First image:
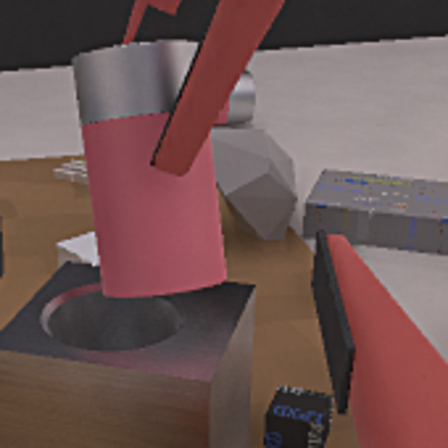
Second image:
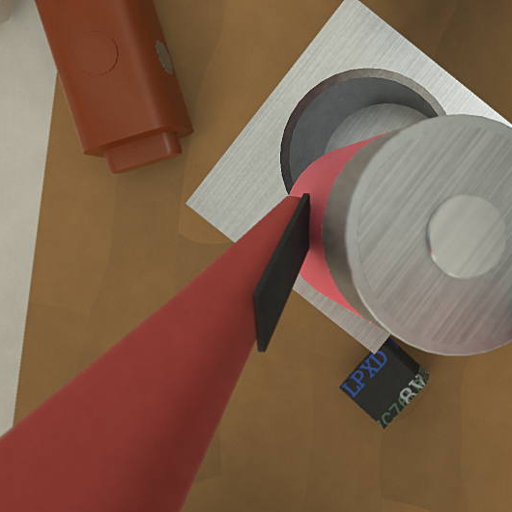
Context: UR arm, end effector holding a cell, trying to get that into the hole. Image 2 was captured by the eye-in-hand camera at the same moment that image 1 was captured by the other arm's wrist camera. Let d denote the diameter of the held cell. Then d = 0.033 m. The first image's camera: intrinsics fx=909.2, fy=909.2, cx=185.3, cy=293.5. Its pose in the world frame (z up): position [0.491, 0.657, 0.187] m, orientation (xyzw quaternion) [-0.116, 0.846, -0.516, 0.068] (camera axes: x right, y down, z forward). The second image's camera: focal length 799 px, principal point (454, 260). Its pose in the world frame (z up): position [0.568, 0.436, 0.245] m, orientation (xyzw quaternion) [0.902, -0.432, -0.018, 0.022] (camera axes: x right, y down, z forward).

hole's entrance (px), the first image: (114, 314)
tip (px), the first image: (165, 286)
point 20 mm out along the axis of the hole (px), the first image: (111, 244)
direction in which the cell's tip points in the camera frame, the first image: [0.12, 0.98, 0.14]
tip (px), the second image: (363, 225)
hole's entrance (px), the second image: (368, 158)
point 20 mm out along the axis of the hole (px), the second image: (356, 150)
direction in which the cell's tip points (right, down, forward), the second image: [-0.33, -0.07, 0.94]
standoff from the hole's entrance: 5.6 mm
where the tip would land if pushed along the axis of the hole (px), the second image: (366, 225)
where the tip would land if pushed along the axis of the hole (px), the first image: (165, 305)
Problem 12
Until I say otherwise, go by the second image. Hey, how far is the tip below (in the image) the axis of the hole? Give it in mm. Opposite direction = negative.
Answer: 14.3
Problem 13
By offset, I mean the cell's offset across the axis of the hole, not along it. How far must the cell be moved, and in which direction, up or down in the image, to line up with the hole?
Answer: 14.3 mm up
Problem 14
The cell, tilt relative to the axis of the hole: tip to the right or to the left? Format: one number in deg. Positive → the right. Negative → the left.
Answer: -20
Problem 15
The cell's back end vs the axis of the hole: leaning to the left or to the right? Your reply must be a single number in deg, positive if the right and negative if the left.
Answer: 20
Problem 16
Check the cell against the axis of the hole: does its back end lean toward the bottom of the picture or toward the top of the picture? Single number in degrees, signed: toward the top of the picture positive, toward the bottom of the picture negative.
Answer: -1
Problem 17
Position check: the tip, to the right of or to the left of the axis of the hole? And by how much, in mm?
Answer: left, 0.6 mm
